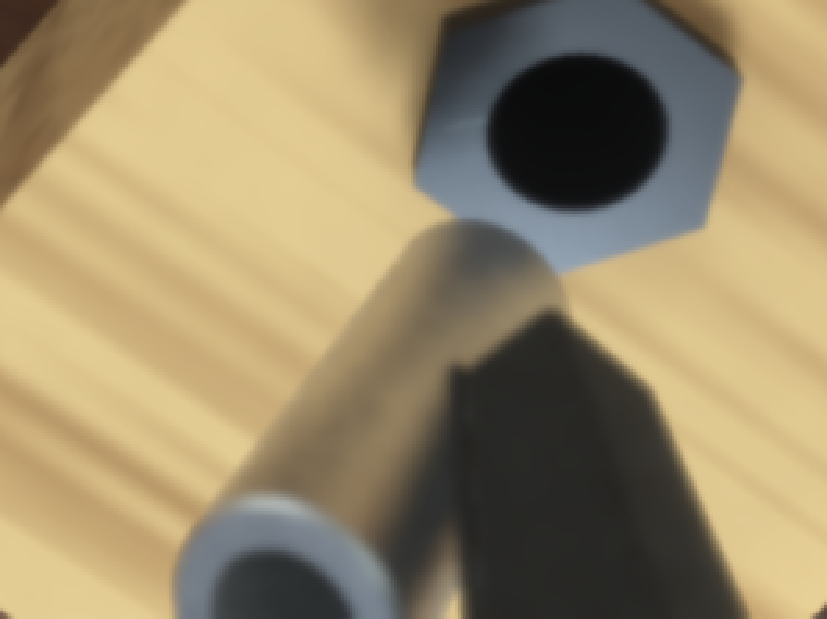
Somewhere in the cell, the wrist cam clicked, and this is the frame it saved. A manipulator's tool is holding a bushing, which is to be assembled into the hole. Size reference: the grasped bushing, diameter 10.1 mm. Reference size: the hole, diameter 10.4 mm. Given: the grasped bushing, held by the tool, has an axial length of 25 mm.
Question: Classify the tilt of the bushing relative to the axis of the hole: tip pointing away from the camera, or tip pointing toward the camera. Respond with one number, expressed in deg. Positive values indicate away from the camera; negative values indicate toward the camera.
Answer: 15
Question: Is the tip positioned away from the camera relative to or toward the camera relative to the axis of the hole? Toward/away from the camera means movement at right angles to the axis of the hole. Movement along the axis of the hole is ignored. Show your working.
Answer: Tip at (479, 313), hole at (577, 133)
Gap along the axis ≈ 7.3 mm
Pushed straight in, it lands at (470, 223)
Its miss has a component of 74.0 px away from the camera
Scale that way ≈ 15.3 px/mm
Offset = 74.0 / 15.3 = 4.8 mm
=> Away
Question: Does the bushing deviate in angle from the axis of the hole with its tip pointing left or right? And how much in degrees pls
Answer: Right, 19°
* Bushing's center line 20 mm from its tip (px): (337, 544)
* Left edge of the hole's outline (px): (486, 146)
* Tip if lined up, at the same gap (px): (595, 217)
